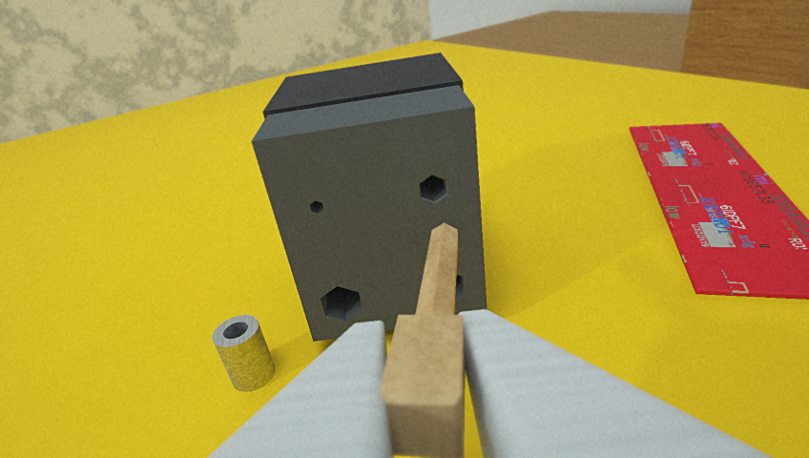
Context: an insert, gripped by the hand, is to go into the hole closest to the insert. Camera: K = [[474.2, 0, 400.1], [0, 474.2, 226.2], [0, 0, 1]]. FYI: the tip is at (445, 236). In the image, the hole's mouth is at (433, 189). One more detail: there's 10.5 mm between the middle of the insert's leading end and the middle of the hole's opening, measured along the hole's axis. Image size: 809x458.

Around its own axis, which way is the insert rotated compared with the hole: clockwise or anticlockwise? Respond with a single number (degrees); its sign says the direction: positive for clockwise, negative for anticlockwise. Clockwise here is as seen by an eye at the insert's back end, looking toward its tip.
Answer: 3

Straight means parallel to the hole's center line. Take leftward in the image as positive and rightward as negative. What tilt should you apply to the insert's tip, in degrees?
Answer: 8°

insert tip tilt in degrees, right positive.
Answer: 8

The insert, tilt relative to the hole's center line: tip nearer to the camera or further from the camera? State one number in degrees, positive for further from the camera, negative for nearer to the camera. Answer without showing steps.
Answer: 11

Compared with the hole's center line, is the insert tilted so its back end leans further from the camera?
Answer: No

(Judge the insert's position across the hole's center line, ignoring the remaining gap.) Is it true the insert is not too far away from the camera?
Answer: No

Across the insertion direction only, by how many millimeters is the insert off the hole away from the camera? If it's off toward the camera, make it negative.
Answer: +9 mm

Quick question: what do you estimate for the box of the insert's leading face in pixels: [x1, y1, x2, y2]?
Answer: [432, 223, 458, 248]

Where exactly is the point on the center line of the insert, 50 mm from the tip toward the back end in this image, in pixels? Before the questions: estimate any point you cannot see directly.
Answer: (431, 346)

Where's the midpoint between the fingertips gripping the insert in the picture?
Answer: (421, 329)

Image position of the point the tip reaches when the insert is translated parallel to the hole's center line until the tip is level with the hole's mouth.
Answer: (439, 217)

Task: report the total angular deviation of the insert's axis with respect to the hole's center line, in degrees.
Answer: 14°
